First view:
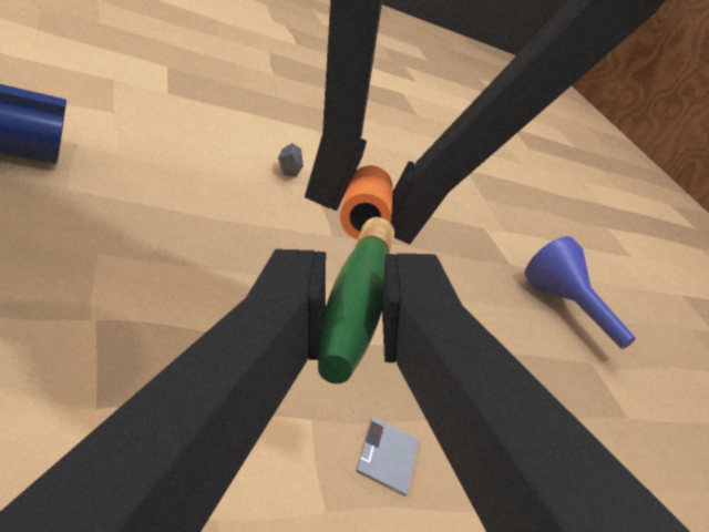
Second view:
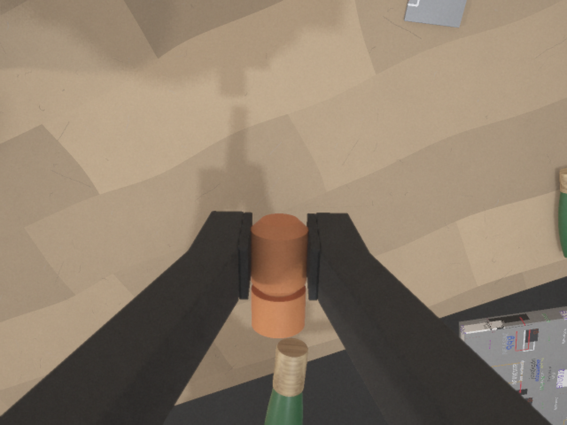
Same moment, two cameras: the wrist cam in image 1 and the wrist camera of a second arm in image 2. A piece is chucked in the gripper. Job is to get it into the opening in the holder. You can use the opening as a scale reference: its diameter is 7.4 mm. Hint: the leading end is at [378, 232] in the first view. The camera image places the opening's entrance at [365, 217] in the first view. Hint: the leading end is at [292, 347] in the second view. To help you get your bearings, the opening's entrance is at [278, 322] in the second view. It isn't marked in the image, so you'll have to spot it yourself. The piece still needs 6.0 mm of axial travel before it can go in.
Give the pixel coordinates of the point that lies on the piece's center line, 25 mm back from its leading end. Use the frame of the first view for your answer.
[361, 284]

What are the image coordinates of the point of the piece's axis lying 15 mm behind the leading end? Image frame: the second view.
[286, 400]

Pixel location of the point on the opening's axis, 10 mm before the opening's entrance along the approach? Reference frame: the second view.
[277, 361]

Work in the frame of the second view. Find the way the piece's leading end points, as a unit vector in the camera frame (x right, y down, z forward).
[0.09, -0.93, -0.37]

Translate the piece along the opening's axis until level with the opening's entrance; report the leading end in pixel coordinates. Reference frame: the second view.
[293, 324]

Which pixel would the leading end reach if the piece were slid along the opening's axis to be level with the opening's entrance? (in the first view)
[379, 222]

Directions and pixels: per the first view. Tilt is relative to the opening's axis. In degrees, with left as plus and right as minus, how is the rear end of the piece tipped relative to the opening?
+4°

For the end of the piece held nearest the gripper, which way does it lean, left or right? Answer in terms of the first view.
left

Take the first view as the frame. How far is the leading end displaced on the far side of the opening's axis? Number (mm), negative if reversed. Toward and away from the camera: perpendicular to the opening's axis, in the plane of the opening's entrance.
0.6

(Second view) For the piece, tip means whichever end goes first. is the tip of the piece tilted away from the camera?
no

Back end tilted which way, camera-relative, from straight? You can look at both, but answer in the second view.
Away from the camera.
